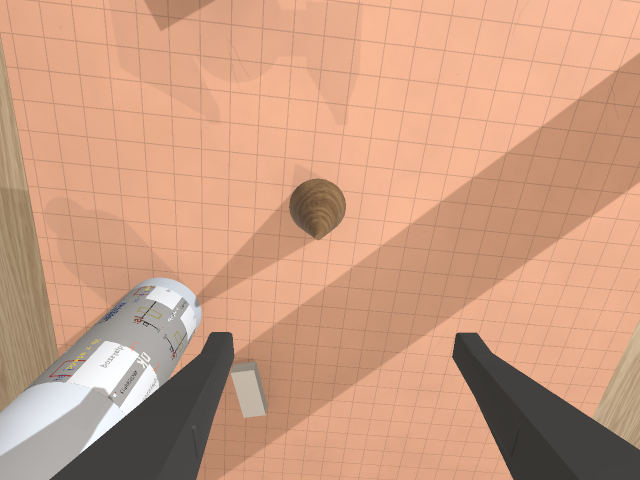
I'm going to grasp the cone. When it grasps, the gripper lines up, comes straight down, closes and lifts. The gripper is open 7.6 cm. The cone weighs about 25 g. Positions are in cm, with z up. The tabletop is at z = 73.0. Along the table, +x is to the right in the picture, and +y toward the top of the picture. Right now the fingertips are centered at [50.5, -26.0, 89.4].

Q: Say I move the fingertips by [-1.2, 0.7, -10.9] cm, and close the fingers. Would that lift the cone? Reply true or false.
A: true

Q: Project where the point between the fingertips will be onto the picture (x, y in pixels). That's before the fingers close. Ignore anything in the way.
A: [311, 228]

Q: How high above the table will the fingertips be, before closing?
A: 5.5 cm

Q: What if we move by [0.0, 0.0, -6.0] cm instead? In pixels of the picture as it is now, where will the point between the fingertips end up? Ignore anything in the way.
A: [335, 271]

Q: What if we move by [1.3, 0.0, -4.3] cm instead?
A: [365, 287]

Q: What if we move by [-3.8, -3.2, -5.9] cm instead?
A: [262, 327]

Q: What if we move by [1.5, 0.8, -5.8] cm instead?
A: [366, 258]

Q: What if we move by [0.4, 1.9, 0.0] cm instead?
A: [357, 296]

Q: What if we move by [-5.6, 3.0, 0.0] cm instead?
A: [169, 265]

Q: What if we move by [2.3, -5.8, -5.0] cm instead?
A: [376, 377]
